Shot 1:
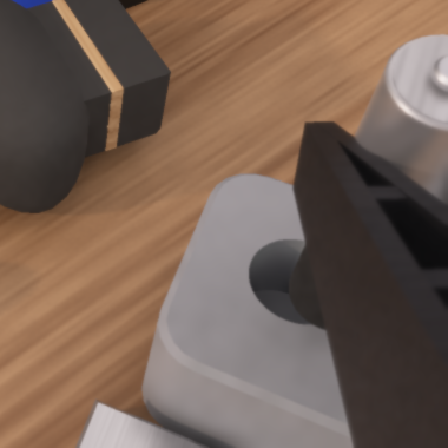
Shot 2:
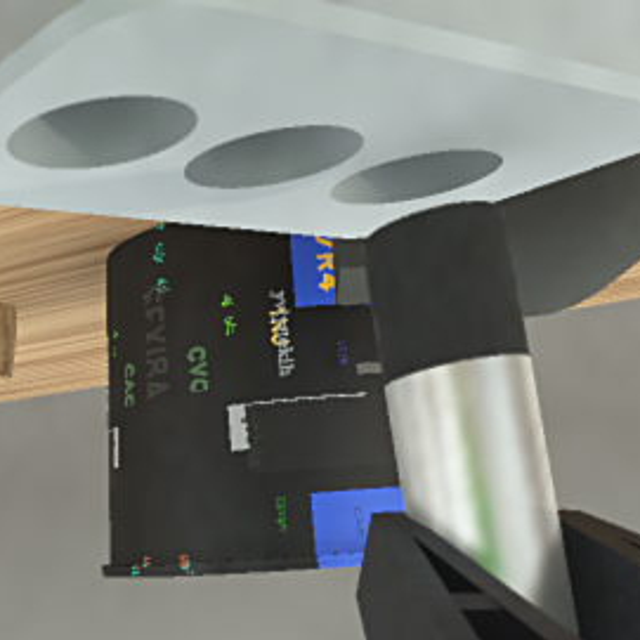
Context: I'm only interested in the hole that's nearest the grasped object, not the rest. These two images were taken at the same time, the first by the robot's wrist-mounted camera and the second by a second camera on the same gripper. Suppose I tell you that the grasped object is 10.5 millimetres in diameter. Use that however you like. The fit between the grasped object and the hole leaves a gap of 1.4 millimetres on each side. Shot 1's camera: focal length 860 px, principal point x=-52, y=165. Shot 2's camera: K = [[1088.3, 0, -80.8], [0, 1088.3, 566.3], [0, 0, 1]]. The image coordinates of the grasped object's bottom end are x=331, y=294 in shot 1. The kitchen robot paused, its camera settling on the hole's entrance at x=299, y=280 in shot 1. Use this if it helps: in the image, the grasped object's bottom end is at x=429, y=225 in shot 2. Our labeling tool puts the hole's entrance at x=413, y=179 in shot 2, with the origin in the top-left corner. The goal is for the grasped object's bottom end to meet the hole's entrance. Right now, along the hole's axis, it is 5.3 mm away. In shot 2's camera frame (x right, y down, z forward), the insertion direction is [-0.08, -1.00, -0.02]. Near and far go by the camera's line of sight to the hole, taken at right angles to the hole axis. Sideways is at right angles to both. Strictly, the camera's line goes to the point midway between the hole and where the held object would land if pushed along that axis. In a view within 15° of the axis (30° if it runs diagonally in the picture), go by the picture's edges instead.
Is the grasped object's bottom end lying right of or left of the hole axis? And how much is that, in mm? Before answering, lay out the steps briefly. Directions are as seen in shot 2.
Tip at x=429, y=225, hole at x=413, y=179
Gap along the axis ≈ 5.3 mm
Pushed straight in, it lands at x=425, y=158
Its miss has a component of 13.1 px right
Scale that way ≈ 13.56 px/mm
Offset = 13.1 / 13.56 = 1.0 mm
=> 1.0 mm right

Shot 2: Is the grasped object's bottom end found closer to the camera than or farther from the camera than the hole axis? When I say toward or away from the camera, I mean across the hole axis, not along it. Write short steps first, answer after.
Shot 2: tip at x=429, y=225, hole at x=413, y=179
Shot 1: tip at x=331, y=294, hole at x=299, y=280
Let g be the gap along the axis, d the offset away from shot 2's camera, and s the offset to the right in shot 2
s ≈ 1.0 mm
In shot 2 it looks 3.8 mm out along the axis: 0.96 g + 0.26 d = 3.8
In shot 1 it looks 4.1 mm across the axis (right is positive): -0.86 d - 0.51 s = 4.1
Solving: g = 5.4 mm, d = -5.4 mm
=> Closer

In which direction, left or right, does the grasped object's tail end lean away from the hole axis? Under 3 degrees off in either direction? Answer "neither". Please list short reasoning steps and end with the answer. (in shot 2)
Tip at x=429, y=225
20 mm back along its center line: x=471, y=470
If it were straight, that would be at x=446, y=473
The difference has a component of 25.0 px right
At about 14.02 px/mm, that's 25.0 / 14.02 = 1.8 mm
Its tail end leans asin(1.8 / 20) = 5° that way, so its tip points left
=> Right

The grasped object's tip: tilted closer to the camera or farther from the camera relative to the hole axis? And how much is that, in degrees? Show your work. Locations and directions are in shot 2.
If it were straight, the grasped object would be seen about 77° from end-on
It's seen about 74° from end-on
Its tail end leans 77 - 74 = 3° closer to the camera, so its tip points farther from the camera
=> 3 degrees farther
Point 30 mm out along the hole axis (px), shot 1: x=367, y=140
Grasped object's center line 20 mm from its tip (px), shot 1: x=375, y=217
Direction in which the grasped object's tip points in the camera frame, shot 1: [0.14, 0.54, 0.83]
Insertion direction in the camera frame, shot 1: [0.08, 0.61, 0.79]
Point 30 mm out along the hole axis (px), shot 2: x=437, y=531
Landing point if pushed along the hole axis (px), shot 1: x=320, y=314

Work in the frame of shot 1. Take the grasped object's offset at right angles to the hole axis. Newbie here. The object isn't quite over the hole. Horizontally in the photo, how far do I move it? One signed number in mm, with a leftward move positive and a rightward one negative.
+4.2 mm

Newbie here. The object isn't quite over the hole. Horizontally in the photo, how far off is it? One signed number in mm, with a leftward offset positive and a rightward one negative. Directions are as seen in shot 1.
-4.2 mm
